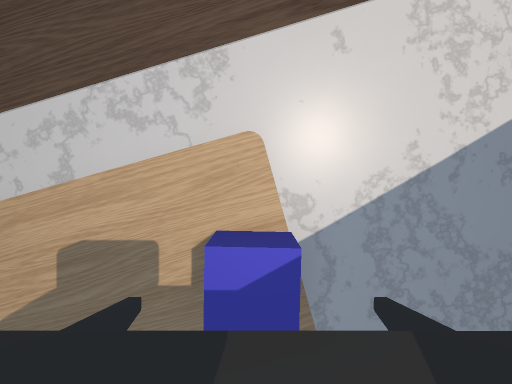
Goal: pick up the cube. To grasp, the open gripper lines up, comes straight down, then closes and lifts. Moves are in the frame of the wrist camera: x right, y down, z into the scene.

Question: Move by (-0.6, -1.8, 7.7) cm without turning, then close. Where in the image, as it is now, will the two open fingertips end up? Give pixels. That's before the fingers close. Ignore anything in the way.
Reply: (170, 240) and (325, 241)

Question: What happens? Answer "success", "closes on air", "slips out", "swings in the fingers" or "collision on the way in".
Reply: success

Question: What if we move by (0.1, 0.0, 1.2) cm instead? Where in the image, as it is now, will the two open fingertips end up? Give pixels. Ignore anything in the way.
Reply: (151, 295) and (367, 295)

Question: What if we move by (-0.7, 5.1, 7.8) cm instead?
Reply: (169, 338) and (323, 338)

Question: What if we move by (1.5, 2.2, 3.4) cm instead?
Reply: (187, 321) and (378, 322)

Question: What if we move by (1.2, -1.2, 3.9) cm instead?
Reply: (185, 260) and (371, 260)

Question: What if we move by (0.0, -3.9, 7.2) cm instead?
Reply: (177, 210) and (336, 210)

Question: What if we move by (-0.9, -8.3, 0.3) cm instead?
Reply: (125, 126) and (353, 126)

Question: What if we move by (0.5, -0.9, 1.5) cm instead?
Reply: (161, 275) and (373, 275)

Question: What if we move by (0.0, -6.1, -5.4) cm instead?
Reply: (80, 163) and (437, 163)
